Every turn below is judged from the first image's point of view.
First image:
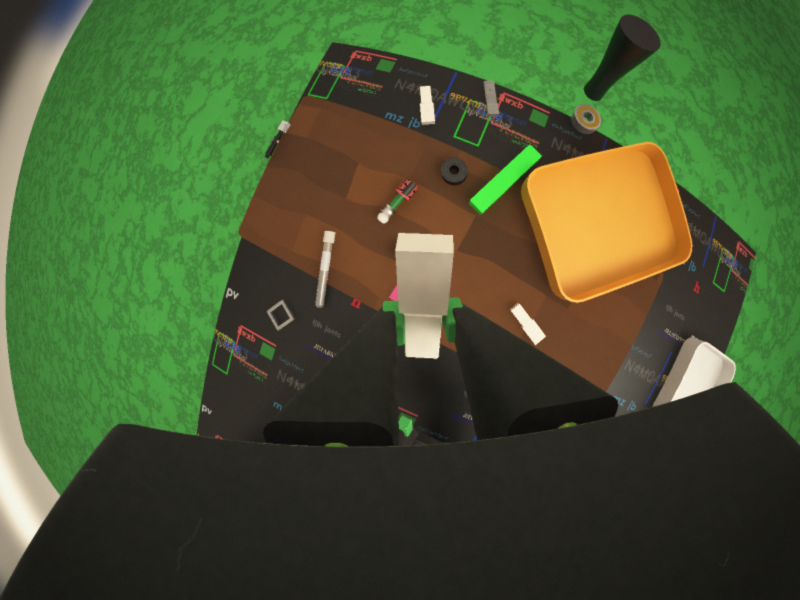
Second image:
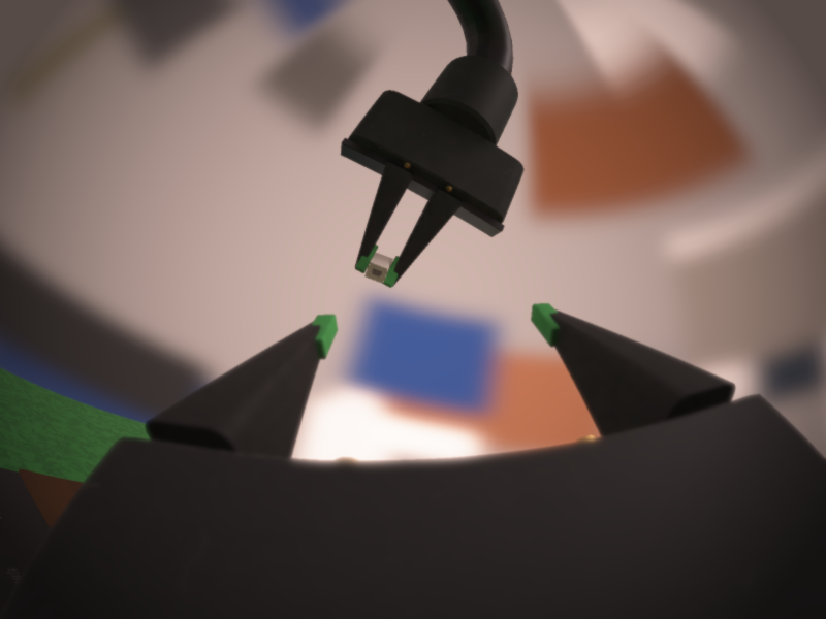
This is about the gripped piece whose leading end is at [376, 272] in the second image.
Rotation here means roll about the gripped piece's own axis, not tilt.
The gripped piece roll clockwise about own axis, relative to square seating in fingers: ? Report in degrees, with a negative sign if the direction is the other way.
7
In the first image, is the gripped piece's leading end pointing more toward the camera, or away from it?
away
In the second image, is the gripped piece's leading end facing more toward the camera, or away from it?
toward
